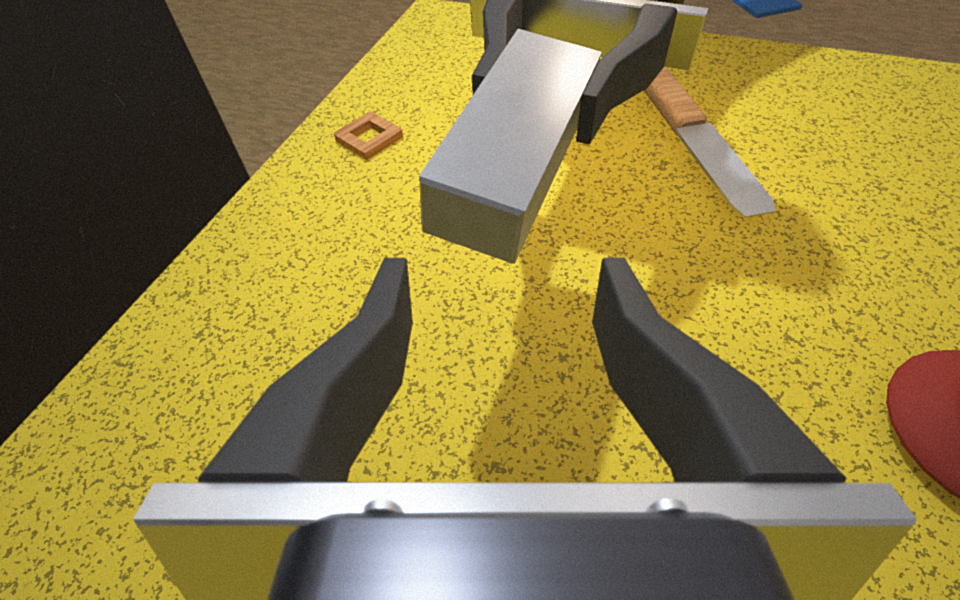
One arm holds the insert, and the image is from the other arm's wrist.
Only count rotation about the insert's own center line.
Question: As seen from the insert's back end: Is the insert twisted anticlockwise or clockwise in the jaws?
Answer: Anticlockwise
